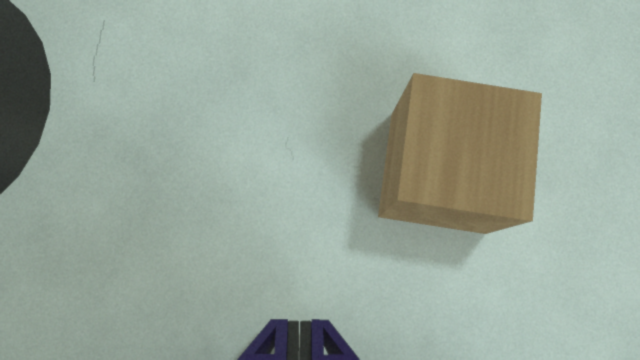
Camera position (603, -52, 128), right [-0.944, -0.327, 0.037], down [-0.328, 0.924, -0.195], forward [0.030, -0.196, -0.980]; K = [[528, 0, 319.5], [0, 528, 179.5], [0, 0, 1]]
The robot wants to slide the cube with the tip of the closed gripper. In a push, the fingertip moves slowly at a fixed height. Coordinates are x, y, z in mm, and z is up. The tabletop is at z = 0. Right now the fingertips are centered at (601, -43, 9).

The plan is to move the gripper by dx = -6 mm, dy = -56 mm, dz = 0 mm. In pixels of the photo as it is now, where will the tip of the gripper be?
(400, 105)

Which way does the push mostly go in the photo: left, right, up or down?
up

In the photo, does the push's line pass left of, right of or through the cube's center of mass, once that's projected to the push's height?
Left of it

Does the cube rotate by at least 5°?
Yes
